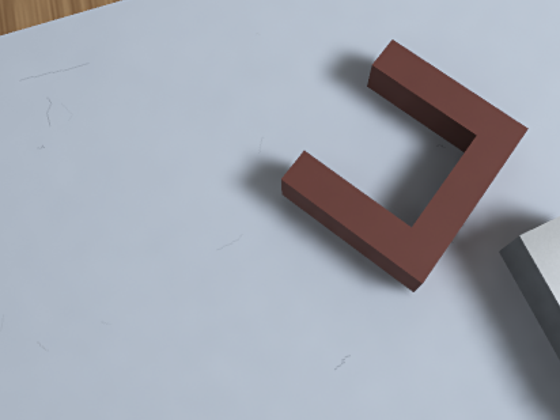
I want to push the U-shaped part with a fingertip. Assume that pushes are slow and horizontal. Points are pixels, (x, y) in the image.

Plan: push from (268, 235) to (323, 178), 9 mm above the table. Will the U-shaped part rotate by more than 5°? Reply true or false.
true
